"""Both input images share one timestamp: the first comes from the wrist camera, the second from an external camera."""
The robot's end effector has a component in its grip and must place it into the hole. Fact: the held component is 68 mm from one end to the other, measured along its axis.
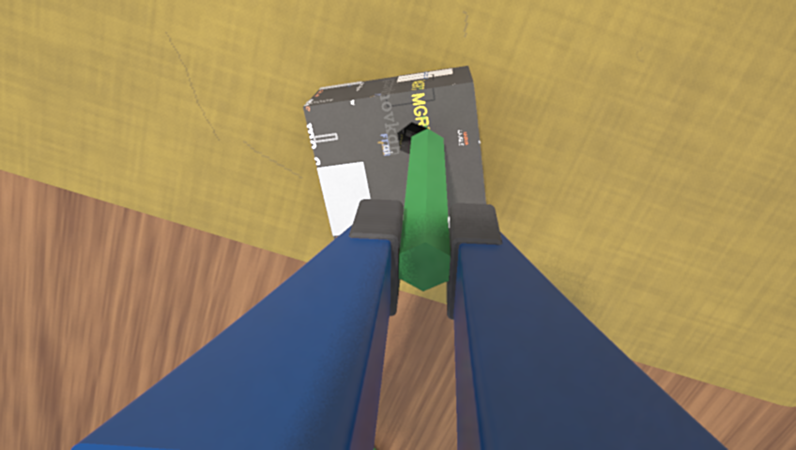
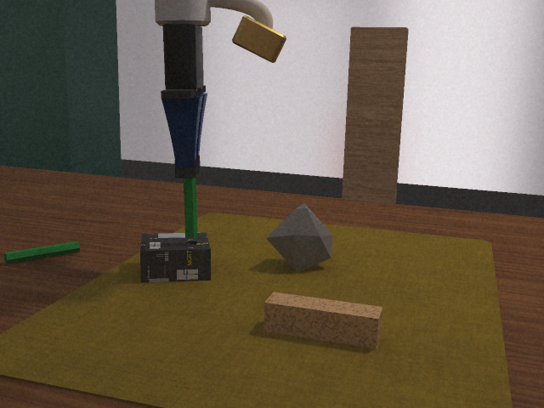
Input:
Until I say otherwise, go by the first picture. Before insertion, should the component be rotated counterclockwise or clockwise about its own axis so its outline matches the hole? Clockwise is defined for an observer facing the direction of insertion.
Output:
counterclockwise

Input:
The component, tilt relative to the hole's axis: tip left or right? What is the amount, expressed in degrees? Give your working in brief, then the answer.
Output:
Tip at [427, 146]
50 mm back along its center line: [425, 222]
If it were straight, that would be at [424, 217]
The difference has a component of 1.8 px right
At about 4.64 px/mm, that's 1.8 / 4.64 = 0.4 mm
Its back end leans asin(0.4 / 50) = 0° that way
Answer: 0 degrees

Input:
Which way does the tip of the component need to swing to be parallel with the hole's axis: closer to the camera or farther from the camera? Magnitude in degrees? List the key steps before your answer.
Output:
Tip at [427, 146]
50 mm back along its center line: [425, 222]
If it were straight, that would be at [424, 217]
The difference has a component of 5.2 px farther from the camera
At about 4.18 px/mm, that's 5.2 / 4.18 = 1.2 mm
Its back end leans asin(1.2 / 50) = 1° that way, so its tip points closer to the camera
Answer: farther, 1 degree

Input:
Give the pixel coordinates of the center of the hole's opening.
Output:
[414, 139]

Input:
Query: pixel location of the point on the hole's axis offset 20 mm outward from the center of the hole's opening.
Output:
[411, 161]

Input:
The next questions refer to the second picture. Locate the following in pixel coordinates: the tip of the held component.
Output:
[191, 237]

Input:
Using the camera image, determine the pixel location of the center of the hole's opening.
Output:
[191, 242]

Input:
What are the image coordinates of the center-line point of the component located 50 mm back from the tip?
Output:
[189, 181]

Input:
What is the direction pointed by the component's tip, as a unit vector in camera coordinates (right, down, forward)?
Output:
[0.00, 0.97, 0.24]

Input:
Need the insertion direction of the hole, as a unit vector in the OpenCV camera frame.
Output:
[-0.02, 0.97, 0.23]

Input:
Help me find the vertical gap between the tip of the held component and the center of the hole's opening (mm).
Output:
6.5 mm

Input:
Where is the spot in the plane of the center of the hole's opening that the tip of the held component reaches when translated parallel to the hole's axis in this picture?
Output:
[191, 244]

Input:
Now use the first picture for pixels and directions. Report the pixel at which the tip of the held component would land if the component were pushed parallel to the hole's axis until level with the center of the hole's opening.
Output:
[427, 139]

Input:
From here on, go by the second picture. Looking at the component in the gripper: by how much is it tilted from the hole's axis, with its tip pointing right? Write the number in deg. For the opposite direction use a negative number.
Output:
1
